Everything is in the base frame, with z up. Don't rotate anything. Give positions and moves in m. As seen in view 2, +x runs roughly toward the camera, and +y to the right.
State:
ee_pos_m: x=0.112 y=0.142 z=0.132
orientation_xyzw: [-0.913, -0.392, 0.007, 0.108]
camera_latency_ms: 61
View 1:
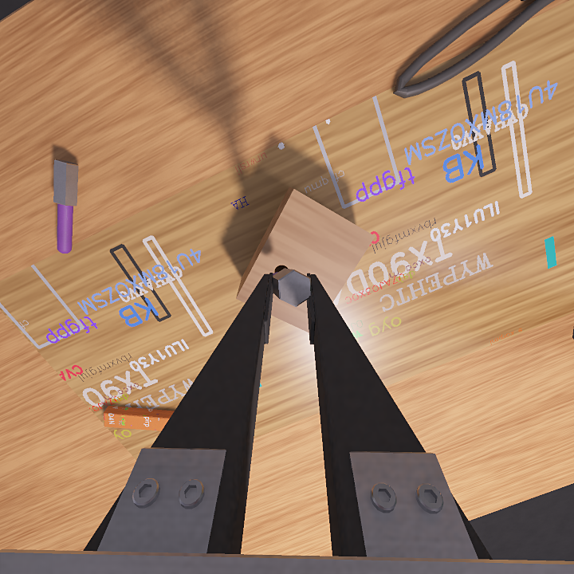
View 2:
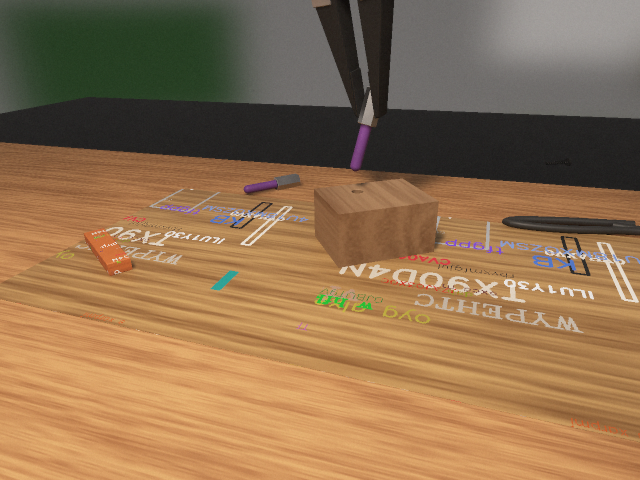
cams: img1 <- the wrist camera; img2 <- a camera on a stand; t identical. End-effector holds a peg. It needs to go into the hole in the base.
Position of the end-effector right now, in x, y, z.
x=0.112 y=0.142 z=0.132
